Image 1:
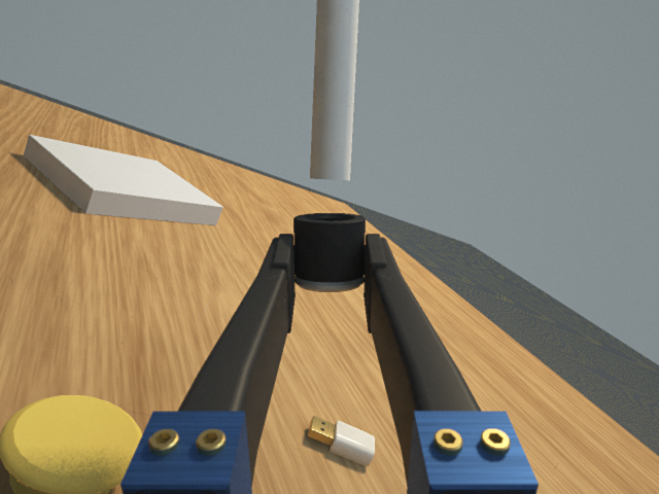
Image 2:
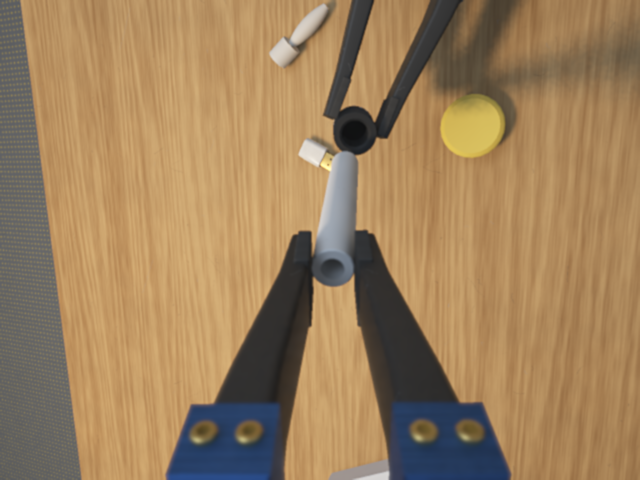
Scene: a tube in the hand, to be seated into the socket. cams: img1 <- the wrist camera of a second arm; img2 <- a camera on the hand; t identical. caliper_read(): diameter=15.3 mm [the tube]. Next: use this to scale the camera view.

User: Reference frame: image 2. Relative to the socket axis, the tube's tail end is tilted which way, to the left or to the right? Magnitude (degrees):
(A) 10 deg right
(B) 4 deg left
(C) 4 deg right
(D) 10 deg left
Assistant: B
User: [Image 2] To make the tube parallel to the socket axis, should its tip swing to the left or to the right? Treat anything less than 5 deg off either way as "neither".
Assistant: neither
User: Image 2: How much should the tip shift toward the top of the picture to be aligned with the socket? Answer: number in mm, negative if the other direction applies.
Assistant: 14.6
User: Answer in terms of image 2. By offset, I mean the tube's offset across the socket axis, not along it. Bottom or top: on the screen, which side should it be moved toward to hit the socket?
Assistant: top
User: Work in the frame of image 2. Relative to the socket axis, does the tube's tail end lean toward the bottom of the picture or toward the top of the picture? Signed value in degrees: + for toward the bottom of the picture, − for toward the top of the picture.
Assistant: 2
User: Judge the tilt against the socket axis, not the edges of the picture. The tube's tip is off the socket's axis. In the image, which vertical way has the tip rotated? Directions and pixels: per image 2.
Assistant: Up
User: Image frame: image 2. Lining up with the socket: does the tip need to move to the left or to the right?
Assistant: Right
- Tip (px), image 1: [329, 179]
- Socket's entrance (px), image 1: [329, 217]
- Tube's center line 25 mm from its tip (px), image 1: [332, 111]
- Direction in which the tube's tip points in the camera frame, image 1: [-0.05, 0.99, 0.14]
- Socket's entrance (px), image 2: [355, 134]
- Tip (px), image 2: [345, 164]
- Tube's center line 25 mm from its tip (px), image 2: [343, 179]
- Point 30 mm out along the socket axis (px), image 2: [357, 146]
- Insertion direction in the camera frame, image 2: [0.02, -0.41, 0.91]
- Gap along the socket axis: 12.3 mm
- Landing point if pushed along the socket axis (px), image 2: [344, 159]
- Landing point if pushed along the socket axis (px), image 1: [329, 211]
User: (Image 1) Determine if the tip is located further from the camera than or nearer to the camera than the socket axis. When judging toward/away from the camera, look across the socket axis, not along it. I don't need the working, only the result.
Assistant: Further
